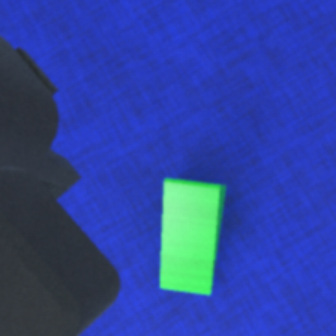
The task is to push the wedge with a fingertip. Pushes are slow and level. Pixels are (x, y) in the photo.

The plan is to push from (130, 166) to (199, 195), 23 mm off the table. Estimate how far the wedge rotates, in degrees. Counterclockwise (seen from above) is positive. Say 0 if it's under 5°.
-31
